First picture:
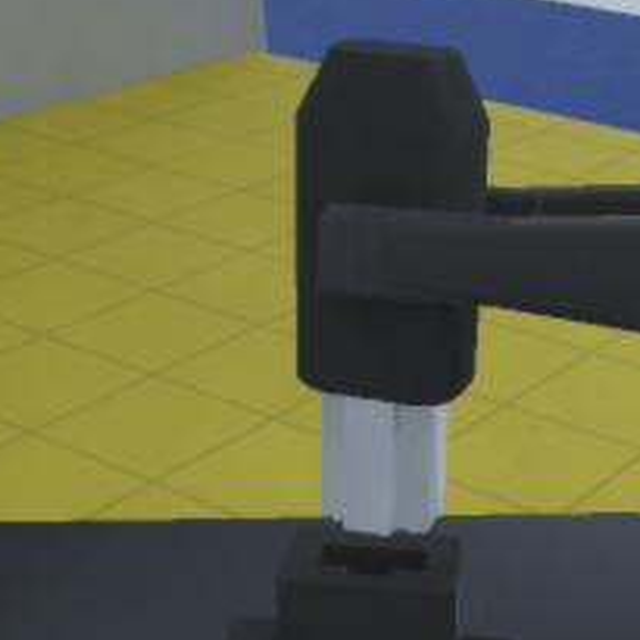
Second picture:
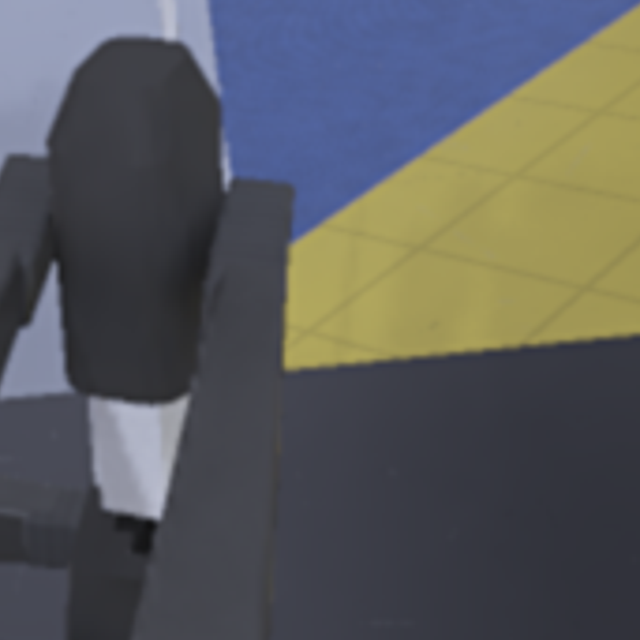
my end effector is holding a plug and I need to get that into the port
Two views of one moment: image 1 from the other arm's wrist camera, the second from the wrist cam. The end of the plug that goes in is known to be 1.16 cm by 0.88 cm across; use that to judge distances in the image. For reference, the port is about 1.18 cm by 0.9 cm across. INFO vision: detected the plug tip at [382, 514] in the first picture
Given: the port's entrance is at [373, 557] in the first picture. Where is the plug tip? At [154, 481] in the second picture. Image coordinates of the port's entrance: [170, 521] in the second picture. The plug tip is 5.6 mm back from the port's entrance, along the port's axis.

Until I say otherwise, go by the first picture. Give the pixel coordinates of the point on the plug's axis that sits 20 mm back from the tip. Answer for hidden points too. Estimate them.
[387, 332]

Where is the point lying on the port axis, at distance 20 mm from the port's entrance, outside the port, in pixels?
[379, 377]

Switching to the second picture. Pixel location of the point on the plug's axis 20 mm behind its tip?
[145, 314]

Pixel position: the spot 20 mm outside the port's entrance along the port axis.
[182, 361]

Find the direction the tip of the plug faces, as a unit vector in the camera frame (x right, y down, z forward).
[0.02, 0.88, 0.48]

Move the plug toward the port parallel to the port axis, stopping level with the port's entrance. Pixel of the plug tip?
[151, 525]

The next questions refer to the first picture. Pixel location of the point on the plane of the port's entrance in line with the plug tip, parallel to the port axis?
[380, 563]

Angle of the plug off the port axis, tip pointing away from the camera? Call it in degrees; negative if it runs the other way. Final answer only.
6

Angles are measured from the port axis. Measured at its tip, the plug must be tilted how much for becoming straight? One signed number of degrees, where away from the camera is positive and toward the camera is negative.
-6°

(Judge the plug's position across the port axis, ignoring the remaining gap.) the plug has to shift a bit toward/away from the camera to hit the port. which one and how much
away, 2 mm

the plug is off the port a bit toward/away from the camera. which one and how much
toward, 2 mm

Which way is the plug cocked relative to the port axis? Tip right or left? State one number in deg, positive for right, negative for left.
1

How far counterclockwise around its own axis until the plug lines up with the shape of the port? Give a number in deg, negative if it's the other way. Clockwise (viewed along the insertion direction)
13

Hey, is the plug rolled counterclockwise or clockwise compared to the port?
Clockwise
